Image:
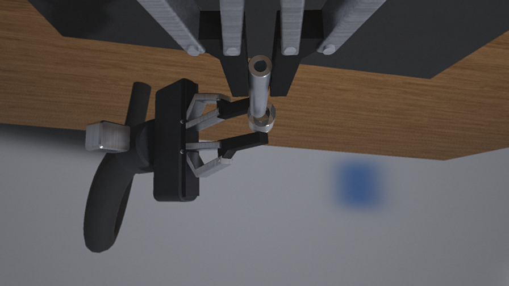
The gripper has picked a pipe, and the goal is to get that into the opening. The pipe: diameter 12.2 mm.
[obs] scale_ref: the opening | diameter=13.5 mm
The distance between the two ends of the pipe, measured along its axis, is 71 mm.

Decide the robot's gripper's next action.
Move the pipe 3.1 mm to the right. Then push it straight in.
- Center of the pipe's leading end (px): (257, 110)
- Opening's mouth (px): (261, 113)
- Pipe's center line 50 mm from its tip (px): (259, 83)
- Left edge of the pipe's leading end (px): (250, 109)
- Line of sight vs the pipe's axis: 18 degrees
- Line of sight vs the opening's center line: 17 degrees
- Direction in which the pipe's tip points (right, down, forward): [0.00, 0.17, 0.98]
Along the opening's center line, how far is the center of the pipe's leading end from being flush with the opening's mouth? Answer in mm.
Unclear from this far: probably 0 to 12 mm. A closer look would settle it.
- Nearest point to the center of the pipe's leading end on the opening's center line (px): (261, 109)
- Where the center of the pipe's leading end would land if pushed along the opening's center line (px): (257, 113)
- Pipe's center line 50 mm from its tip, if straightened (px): (258, 83)
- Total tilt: 1 degree
